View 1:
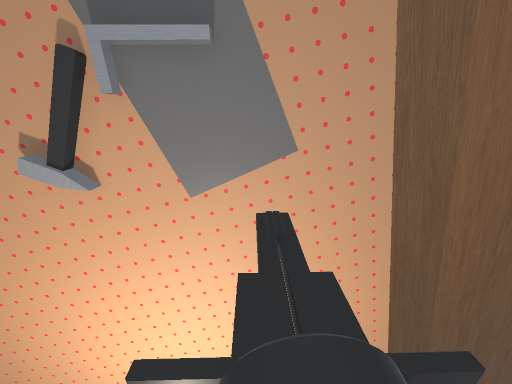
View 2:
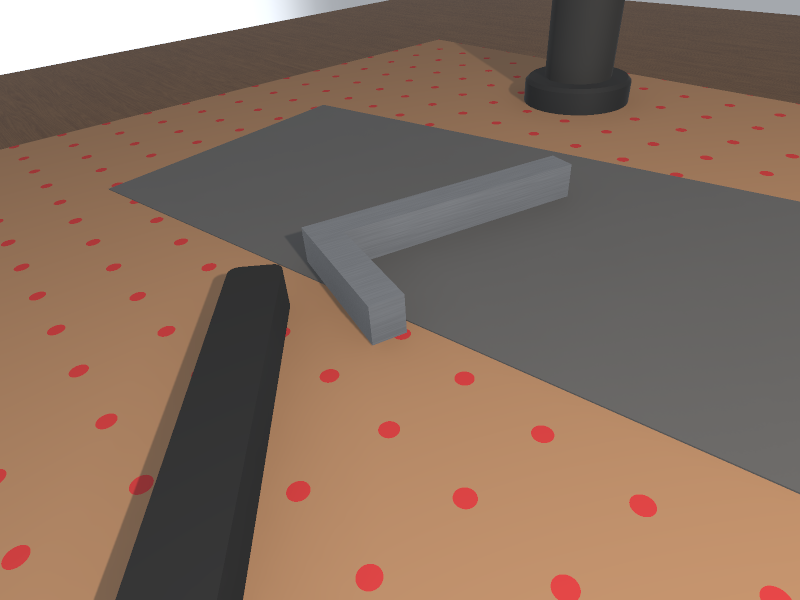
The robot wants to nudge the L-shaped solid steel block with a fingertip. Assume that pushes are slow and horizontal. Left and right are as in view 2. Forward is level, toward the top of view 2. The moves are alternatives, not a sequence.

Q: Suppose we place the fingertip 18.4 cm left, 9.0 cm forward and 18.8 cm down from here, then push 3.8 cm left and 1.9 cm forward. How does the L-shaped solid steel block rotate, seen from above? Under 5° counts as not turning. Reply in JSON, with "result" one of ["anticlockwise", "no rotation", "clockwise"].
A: {"result": "anticlockwise"}

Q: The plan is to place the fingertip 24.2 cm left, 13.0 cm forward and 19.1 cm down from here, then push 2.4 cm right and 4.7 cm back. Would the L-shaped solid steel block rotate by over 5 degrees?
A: Yes.

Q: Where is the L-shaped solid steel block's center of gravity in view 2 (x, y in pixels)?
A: [424, 228]
